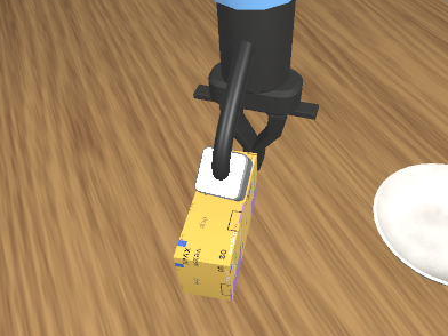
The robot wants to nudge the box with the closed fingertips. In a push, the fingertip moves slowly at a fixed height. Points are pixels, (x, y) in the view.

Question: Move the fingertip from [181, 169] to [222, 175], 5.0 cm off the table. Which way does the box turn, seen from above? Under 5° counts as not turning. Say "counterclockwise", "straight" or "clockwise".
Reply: clockwise
